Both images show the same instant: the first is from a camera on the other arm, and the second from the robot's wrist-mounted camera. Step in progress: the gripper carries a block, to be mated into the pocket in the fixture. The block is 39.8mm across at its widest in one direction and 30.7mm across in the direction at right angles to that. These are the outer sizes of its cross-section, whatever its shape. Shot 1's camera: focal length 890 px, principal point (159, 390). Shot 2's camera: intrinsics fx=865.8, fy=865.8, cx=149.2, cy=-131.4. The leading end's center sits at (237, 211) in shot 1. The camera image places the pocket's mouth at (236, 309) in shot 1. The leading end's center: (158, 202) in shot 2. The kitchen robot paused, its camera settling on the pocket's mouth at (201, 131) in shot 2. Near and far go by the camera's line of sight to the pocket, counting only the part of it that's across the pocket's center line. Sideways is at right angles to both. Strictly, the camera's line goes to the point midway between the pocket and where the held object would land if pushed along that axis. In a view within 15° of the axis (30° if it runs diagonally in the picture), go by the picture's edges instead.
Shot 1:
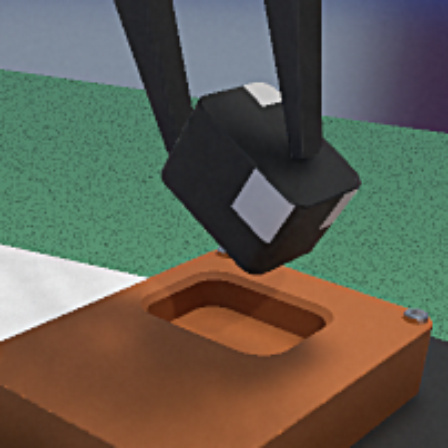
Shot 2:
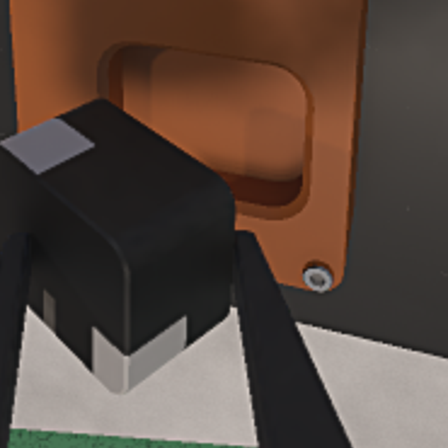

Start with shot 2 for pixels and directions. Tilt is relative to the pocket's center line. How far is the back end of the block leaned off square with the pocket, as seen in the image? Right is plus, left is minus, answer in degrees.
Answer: -28.3°
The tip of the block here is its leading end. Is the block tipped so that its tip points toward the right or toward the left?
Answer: Its tip points toward the right.
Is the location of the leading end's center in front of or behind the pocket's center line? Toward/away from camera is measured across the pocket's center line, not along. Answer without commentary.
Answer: in front
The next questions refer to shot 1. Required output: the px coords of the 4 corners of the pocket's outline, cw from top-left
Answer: (136, 304), (213, 269), (337, 314), (264, 357)
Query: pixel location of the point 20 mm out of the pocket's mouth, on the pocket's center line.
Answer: (242, 243)
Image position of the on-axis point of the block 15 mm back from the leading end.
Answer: (263, 170)
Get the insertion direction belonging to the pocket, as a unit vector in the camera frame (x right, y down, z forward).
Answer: [-0.04, 0.86, 0.51]
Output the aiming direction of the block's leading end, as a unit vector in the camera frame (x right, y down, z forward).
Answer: [-0.39, 0.56, 0.73]
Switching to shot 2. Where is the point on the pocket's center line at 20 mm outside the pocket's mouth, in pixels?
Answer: (175, 186)
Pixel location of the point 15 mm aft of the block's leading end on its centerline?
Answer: (96, 238)
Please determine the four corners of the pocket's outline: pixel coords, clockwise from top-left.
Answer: (103, 44), (306, 75), (299, 219), (108, 180)
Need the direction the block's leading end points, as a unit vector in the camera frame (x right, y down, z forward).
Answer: [0.75, -0.19, 0.64]
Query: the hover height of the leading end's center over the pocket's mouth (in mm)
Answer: 30.2
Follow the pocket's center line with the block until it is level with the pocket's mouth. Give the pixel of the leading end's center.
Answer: (200, 115)
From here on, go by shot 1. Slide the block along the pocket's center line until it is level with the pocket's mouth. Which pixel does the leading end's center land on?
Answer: (228, 313)
